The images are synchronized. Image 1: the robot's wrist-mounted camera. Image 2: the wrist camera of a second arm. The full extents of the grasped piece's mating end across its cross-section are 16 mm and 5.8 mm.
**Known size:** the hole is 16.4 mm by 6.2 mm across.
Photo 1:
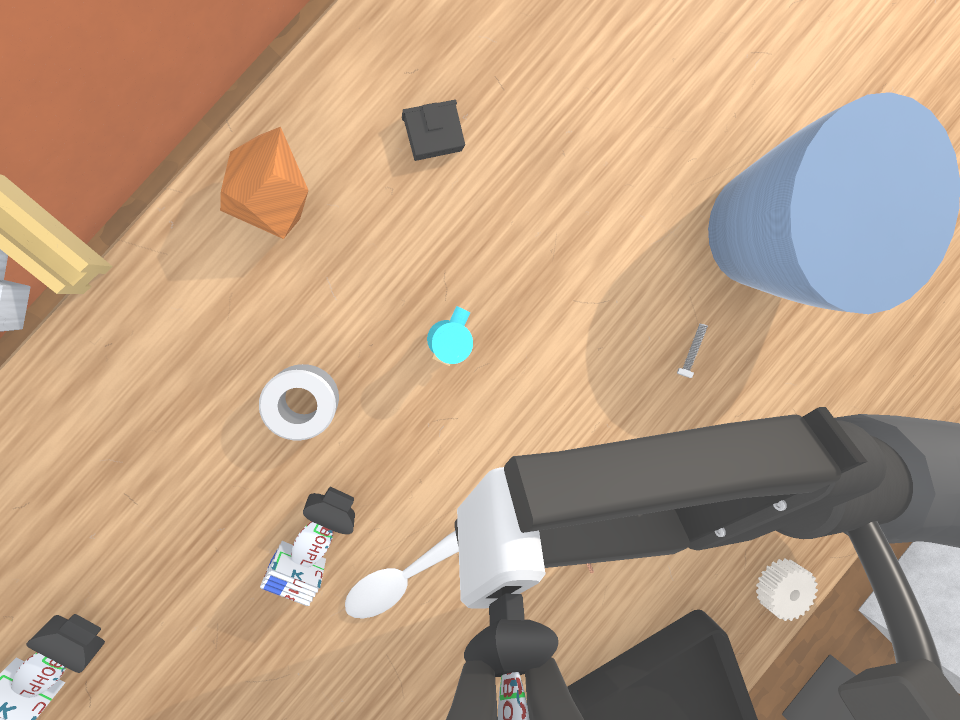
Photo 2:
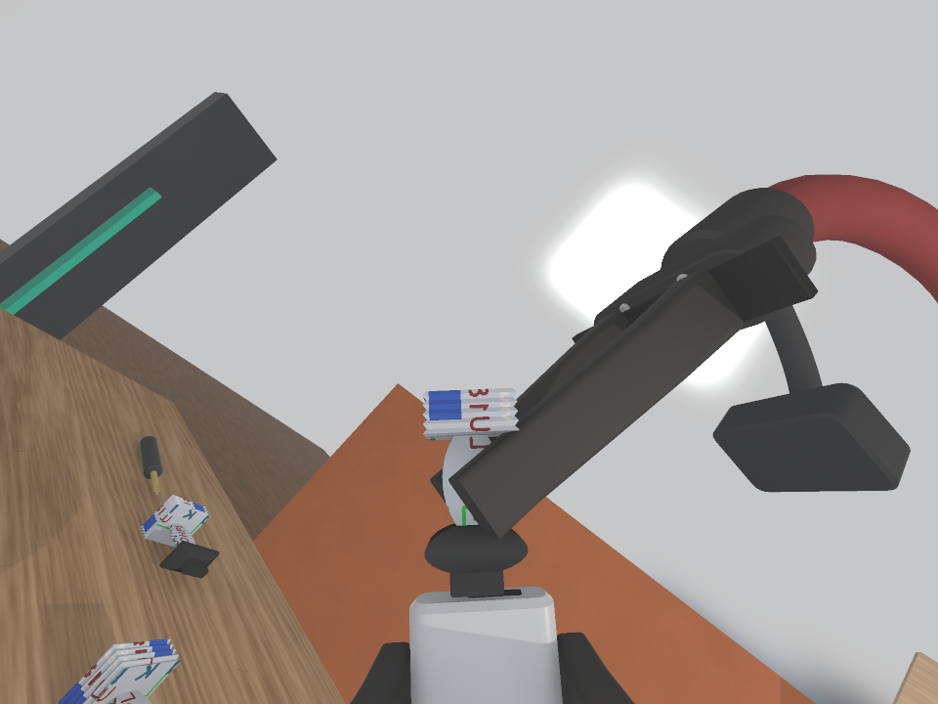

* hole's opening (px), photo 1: (503, 592)
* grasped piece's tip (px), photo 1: (505, 599)
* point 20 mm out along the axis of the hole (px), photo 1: (510, 671)
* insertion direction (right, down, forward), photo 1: [-0.07, -0.78, 0.62]
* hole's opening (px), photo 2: (494, 593)
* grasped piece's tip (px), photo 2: (477, 593)
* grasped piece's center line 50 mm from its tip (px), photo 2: (469, 425)
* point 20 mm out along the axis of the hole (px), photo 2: (490, 523)
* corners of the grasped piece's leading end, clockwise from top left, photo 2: (452, 592), (501, 590), (503, 594), (451, 597)
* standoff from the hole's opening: 0.9 mm
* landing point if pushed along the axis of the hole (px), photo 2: (477, 597)
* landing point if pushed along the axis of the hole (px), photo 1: (504, 596)
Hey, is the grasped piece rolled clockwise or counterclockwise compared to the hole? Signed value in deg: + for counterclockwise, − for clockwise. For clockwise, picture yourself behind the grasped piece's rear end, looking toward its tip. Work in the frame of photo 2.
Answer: 2
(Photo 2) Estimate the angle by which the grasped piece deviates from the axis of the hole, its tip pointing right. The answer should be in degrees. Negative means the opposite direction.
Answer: 0
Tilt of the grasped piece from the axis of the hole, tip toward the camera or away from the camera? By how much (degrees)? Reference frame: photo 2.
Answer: toward, 2 deg
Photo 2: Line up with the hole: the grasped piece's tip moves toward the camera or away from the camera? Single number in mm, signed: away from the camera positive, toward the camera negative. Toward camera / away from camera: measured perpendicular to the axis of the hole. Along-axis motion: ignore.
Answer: 2.7
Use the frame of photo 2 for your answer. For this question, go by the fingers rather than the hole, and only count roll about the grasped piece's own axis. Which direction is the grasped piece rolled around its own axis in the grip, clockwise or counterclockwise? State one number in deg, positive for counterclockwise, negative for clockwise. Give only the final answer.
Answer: -22
